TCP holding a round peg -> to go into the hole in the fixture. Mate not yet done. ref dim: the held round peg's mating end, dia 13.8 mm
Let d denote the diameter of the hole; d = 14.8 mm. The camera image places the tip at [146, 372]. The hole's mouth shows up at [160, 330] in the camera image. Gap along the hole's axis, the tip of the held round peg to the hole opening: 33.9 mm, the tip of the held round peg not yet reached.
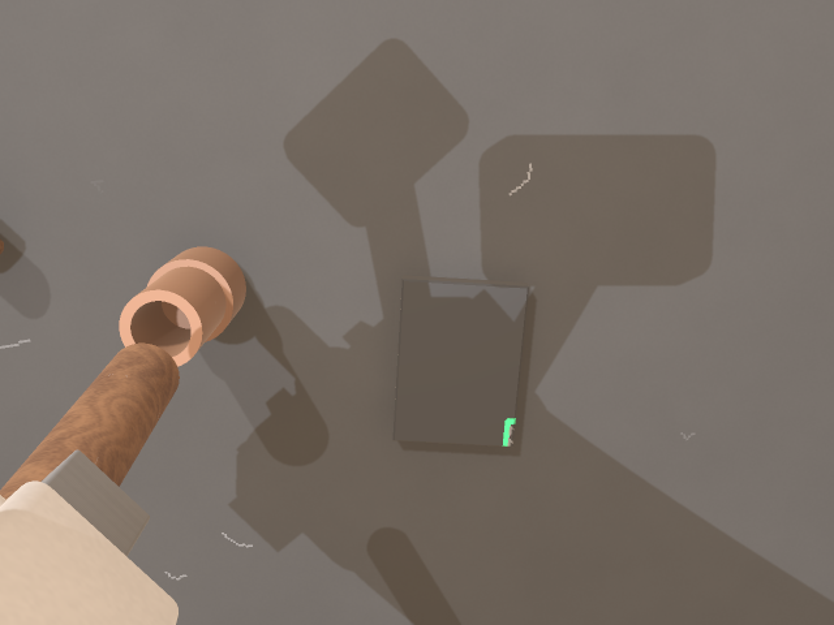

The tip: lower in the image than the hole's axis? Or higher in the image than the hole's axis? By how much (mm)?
Higher, 1.2 mm
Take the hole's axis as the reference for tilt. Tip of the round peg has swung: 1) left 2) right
1
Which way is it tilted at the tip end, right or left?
left
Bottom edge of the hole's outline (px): [163, 358]
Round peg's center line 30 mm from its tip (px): [97, 440]
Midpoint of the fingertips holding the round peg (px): [15, 570]
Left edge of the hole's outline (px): [130, 330]
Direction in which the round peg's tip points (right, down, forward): [-0.05, -0.31, 0.95]
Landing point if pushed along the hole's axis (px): [190, 325]
